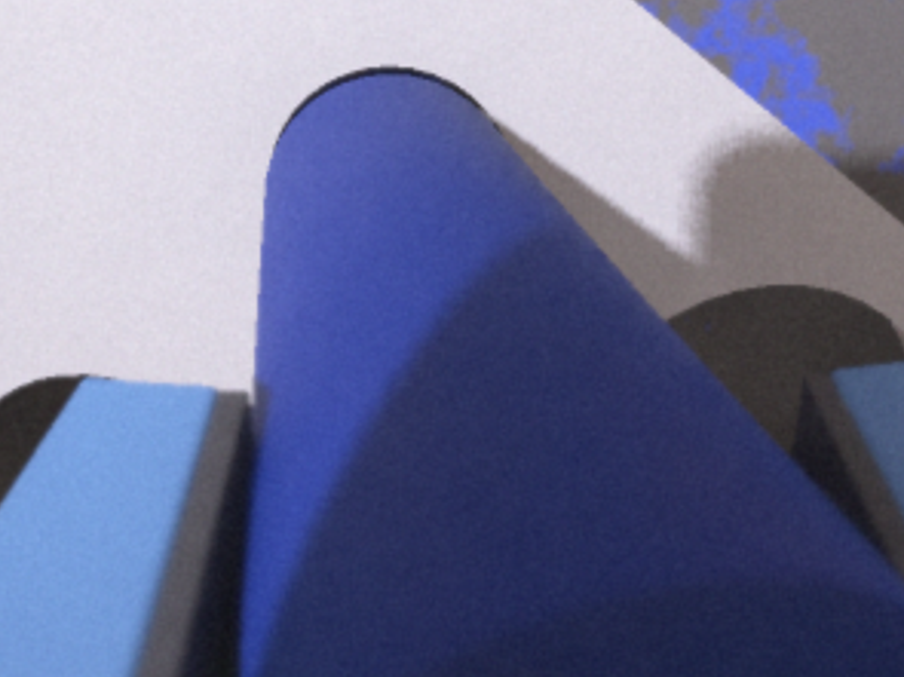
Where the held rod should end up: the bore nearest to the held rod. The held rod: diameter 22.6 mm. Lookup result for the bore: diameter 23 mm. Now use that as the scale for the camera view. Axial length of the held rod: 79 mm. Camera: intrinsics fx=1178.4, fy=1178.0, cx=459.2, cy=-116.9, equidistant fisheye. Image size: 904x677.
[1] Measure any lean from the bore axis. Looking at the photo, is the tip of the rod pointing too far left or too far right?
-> It's pointing too far left.

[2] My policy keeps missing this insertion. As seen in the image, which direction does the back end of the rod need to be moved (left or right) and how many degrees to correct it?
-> Left, 7 degrees

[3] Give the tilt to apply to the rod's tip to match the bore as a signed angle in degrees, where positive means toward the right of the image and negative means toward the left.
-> +7°

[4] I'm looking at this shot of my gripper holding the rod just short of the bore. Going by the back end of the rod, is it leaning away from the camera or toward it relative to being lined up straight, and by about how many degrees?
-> Toward the camera, 2°
